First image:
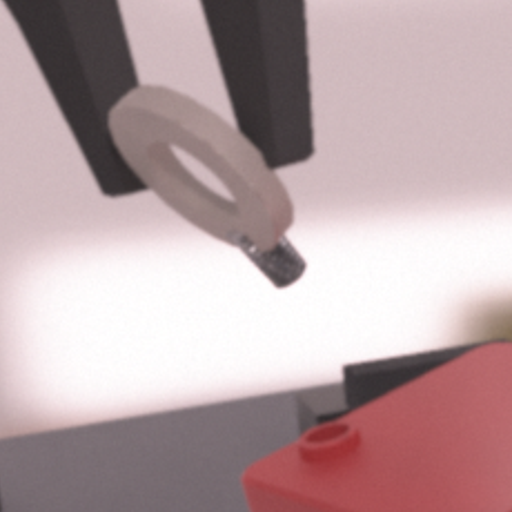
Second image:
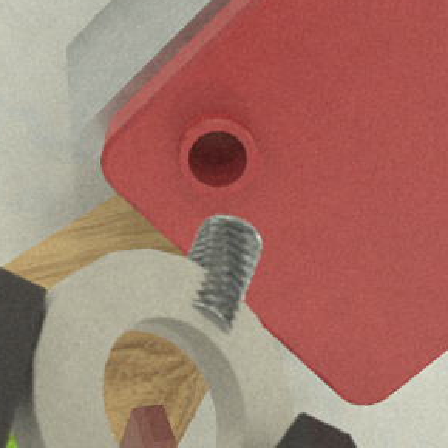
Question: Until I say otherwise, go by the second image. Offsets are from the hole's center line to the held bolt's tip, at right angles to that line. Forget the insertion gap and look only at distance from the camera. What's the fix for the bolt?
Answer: Move it away from the camera.
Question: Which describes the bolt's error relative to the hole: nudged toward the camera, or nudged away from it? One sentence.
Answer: It's nudged toward the camera.
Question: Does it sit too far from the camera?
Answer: No.
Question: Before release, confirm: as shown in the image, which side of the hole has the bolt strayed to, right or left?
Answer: Right
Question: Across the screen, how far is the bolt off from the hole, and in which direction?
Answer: 1.0 mm to the right
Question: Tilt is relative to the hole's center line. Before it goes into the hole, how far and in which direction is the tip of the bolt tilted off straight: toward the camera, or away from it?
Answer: 23.3° toward the camera
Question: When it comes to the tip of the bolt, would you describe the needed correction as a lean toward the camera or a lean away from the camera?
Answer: Away
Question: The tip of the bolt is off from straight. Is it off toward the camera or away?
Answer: toward
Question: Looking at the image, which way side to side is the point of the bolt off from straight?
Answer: Right
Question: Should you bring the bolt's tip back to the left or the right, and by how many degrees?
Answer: The left, 19.9°
